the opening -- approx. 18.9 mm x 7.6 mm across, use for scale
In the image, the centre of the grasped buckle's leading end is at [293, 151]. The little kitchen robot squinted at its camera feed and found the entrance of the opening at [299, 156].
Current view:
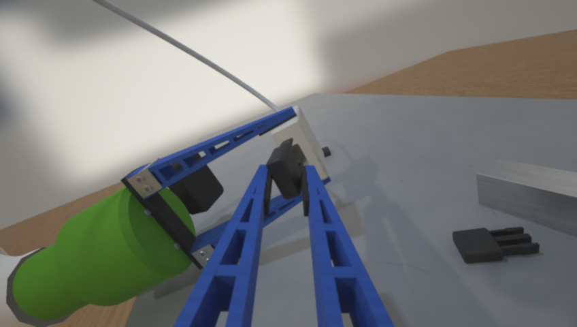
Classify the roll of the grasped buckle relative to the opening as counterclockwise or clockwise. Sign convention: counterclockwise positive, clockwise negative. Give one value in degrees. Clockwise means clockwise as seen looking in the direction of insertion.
-2
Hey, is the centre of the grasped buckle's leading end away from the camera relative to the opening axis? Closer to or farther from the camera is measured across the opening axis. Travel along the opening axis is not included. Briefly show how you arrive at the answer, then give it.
Tip at [293, 151], opening at [299, 156]
Gap along the axis ≈ 24.9 mm
Pushed straight in, it lands at [294, 137]
Its miss has a component of 18.8 px toward the camera
Scale that way ≈ 1.37 px/mm
Offset = 18.8 / 1.37 = 13.7 mm
Answer: no
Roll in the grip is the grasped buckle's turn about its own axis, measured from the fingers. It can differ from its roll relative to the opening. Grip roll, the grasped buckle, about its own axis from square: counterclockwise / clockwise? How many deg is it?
counterclockwise, 27°
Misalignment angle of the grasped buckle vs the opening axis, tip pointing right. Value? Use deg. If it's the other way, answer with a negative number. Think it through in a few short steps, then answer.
Tip at [293, 151]
30 mm back along its center line: [285, 173]
If it were straight, that would be at [291, 173]
The difference has a component of 6.3 px left
At about 2.07 px/mm, that's 6.3 / 2.07 = 3.0 mm
Its back end leans asin(3.0 / 30) = 6° that way, so its tip points right
Answer: +6
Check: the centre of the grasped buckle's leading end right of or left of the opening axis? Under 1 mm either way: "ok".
left
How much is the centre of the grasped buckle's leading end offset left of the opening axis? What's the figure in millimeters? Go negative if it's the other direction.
+4.0
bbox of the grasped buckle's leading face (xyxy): [282, 137, 303, 164]
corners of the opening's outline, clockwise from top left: [288, 147], [297, 143], [310, 165], [300, 170]
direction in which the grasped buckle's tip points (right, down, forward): [0.14, -0.42, 0.90]
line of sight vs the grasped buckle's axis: 23°
